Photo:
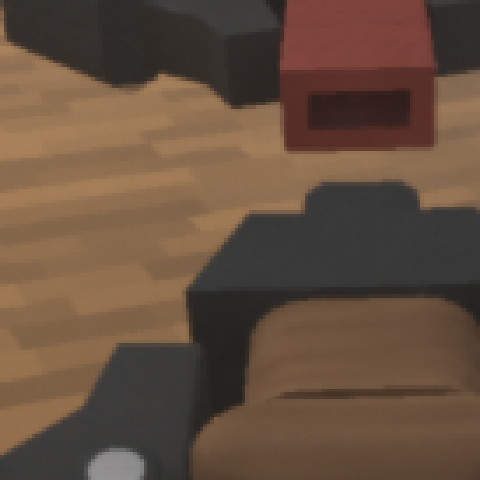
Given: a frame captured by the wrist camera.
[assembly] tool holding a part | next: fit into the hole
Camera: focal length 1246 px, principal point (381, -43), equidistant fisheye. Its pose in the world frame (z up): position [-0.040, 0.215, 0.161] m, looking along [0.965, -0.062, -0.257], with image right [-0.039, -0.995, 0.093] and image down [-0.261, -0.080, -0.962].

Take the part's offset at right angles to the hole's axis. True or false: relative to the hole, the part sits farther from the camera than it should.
True

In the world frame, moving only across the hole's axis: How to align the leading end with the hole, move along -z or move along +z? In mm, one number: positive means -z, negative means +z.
-3.0

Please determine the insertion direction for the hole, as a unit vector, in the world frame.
[1.00, 0.00, 0.10]

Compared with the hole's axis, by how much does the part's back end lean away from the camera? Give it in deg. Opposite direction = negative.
-0.2

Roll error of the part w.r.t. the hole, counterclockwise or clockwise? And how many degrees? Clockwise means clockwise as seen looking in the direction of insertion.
0.0°

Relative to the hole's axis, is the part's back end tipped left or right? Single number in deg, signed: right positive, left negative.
0.0

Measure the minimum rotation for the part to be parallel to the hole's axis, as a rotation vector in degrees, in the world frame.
[0, 0, 0]

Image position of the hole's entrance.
(359, 110)

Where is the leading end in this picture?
(361, 195)

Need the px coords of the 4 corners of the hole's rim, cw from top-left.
(306, 92), (411, 89), (411, 127), (308, 130)

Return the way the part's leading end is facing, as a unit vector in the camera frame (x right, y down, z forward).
[-0.03, -0.35, 0.94]

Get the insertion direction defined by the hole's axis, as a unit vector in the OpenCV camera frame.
[-0.03, -0.35, 0.93]

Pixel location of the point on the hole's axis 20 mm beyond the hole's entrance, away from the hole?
(361, 192)

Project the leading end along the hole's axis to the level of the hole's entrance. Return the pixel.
(359, 131)
